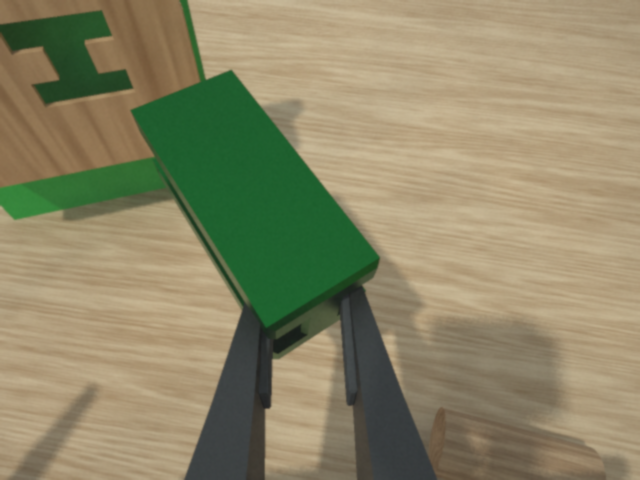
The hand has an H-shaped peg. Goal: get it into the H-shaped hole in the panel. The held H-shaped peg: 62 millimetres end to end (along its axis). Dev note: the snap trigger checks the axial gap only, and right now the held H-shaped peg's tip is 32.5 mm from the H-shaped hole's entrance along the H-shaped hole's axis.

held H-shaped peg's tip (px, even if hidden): (191, 123)
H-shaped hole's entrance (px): (71, 62)
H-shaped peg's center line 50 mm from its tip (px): (294, 272)
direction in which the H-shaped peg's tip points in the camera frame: [-0.56, -0.75, 0.35]
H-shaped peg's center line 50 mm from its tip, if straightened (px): (227, 289)
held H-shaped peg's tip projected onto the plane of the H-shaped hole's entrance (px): (175, 50)

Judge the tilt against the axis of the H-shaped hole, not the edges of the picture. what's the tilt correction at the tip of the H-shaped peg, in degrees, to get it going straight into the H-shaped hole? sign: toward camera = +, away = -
-2°

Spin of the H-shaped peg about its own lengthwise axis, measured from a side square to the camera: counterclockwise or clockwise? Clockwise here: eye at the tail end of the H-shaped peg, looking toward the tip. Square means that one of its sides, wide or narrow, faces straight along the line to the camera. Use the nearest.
clockwise

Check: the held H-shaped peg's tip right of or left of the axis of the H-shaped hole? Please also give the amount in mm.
right, 28.2 mm

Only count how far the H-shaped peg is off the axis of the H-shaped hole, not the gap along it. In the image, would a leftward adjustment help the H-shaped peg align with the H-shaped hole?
Yes

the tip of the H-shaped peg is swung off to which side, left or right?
left

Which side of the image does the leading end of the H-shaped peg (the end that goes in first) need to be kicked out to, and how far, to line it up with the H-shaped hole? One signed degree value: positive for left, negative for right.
-18°
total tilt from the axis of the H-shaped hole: 18°
